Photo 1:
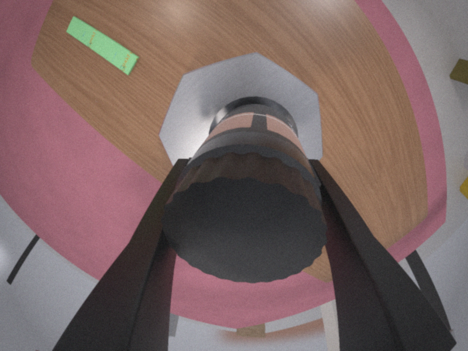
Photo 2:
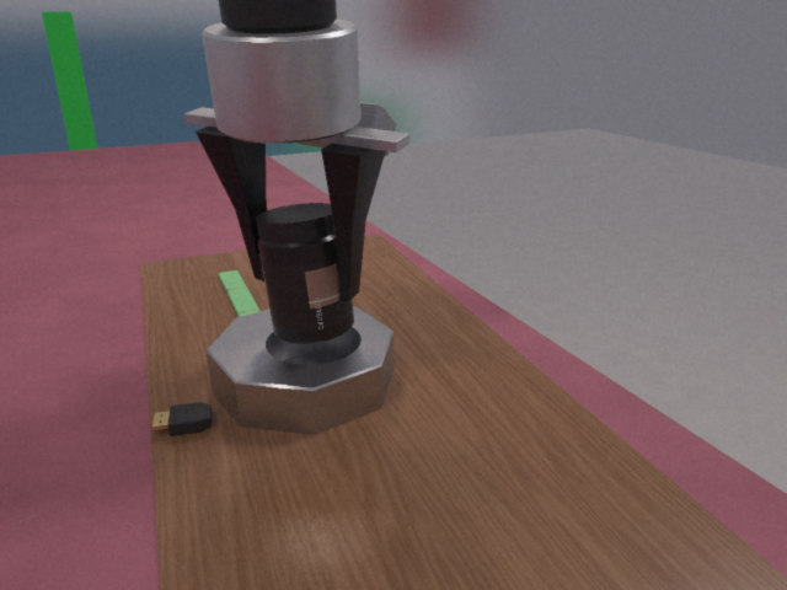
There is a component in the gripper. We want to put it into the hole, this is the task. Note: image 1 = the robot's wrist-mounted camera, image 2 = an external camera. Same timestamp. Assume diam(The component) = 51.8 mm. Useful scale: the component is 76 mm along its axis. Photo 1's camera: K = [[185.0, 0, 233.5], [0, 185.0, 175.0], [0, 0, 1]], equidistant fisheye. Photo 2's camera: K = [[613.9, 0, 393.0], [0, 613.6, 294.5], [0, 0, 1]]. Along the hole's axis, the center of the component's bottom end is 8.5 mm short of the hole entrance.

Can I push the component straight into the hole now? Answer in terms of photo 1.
No. Tilt the component's tail end 5.9 degrees to the right, pivoting on its leading end. Then slide it straight in.
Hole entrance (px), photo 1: (253, 141)
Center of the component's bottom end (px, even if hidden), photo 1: (254, 144)
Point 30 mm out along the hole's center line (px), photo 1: (256, 163)
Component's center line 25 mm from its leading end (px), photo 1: (252, 163)
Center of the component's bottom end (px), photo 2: (314, 327)
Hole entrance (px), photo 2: (313, 340)
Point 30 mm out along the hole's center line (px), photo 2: (311, 298)
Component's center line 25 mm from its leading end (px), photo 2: (309, 291)
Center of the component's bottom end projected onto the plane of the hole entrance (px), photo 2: (315, 339)
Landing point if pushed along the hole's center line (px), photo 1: (254, 139)
